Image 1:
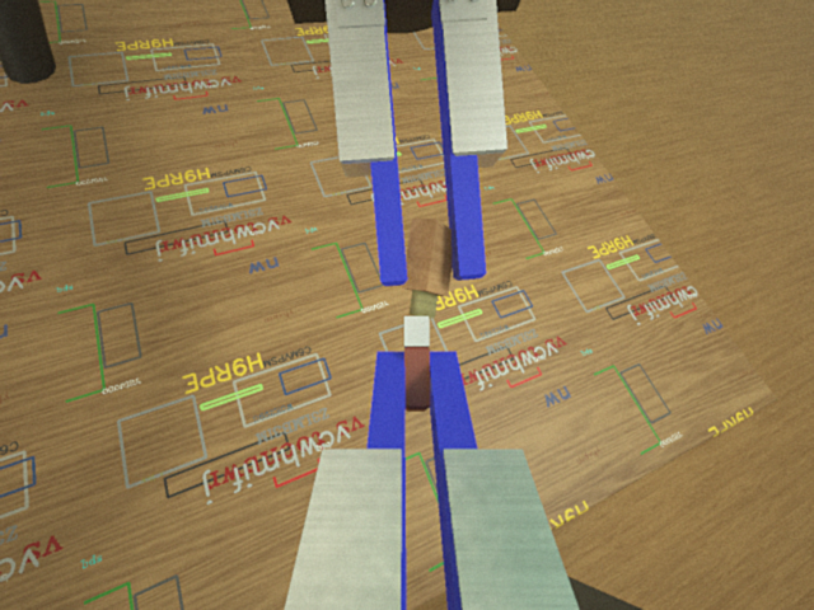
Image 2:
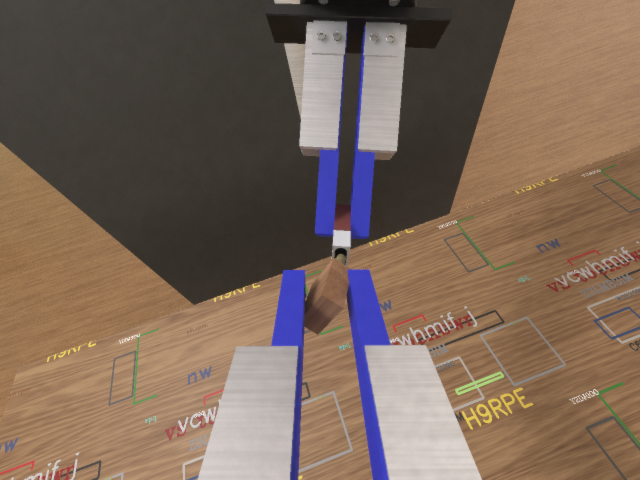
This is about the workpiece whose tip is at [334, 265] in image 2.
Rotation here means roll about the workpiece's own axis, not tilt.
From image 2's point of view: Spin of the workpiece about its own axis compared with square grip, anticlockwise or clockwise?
Clockwise
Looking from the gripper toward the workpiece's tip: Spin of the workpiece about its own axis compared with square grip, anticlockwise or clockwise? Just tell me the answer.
Clockwise
